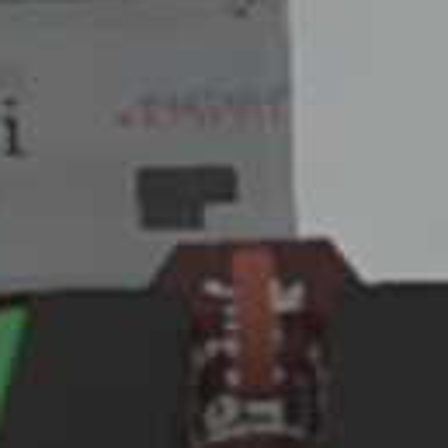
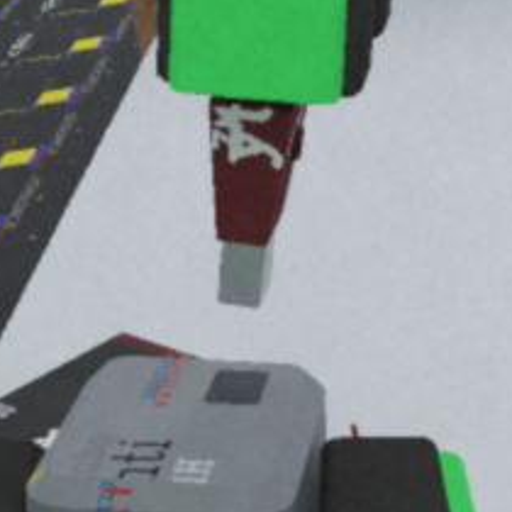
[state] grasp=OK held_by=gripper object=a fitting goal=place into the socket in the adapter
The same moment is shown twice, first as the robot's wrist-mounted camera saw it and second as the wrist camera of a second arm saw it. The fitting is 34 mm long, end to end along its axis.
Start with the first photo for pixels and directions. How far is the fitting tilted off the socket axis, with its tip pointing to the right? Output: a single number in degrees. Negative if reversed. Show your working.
Tip at [252, 227]
20 mm back along its center line: [257, 371]
If it were straight, that would be at [245, 339]
The difference has a component of 15.0 px to the right
At about 16.22 px/mm, that's 15.0 / 16.22 = 0.9 mm
Its rear end leans asin(0.9 / 20) = 3° that way, so its tip points to the left
=> -3
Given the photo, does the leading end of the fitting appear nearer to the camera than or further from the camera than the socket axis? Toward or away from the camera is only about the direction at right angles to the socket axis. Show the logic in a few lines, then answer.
The first photo: tip at [252, 227], socket at [187, 198]
The second photo: tip at [243, 294], socket at [237, 386]
Let g be the gap along the axis, d the offset away from the first photo's camera, and s the offset to the right in the first photo
s ≈ 4.7 mm
In the first photo it looks 1.4 mm out along the axis: 0.33 g + 0.94 d - 0.03 s = 1.4
In the second photo it looks 7.9 mm out along the axis: 0.92 g - 0.12 d + 0.38 s = 7.9
Solving: g = 6.6 mm, d = -0.7 mm
=> Nearer
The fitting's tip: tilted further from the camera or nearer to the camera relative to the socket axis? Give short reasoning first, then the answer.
If it were straight, the fitting would be seen about 20° from end-on
It's seen about 26° from end-on
Its rear end leans 26 - 20 = 6° further from the camera, so its tip points nearer to the camera
=> Nearer
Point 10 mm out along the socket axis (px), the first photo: [180, 247]
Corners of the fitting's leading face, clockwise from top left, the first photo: [204, 203], [297, 199], [299, 251], [207, 255]
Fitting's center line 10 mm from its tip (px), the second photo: [254, 185]
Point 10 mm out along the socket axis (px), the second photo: [234, 276]
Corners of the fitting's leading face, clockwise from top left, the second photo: [227, 279], [270, 286], [260, 309], [215, 303]
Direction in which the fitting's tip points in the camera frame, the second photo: [-0.09, 0.98, 0.20]
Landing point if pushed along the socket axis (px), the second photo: [245, 365]
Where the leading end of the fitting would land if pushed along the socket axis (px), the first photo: [254, 195]
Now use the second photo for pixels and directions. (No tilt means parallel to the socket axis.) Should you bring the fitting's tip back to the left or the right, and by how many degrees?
The right, 6°
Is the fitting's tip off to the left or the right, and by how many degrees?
The left, 6°
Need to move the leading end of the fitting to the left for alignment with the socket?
Yes
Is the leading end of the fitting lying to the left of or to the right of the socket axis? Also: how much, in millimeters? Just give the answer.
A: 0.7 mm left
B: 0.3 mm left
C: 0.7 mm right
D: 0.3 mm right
C
